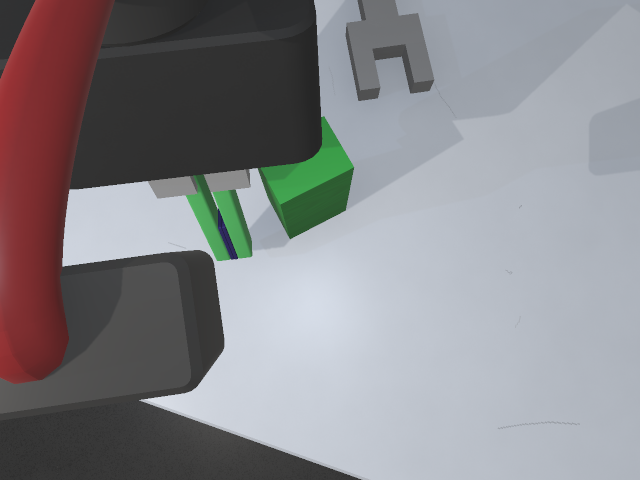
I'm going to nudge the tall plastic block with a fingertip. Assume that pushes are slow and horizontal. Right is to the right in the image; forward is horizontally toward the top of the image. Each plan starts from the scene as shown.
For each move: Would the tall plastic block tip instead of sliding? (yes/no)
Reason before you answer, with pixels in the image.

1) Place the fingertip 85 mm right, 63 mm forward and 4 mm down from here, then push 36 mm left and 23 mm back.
Center of mass: [305, 185]
Path: [366, 159] to [312, 192]
The push is 16 mm up, and the edge of the base is 23 mm past the center of mass.
Tipping takes table friction over about 1.4, and most tables have less.
Answer: no

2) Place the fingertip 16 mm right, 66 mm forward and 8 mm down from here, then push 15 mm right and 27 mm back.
Center of mass: [305, 185]
Path: [264, 157] to [284, 195]
The push is 11 mm up, and the edge of the base is 19 mm past the center of mass.
Tipping takes table friction over about 1.7, and most tables have less.
Answer: no

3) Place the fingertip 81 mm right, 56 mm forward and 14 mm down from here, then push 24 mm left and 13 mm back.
Center of mass: [305, 185]
Path: [358, 175] to [324, 192]
The push is 6 mm up, and the edge of the base is 22 mm past the center of mass.
Tipping takes table friction over about 3.7, and most tables have less.
Answer: no
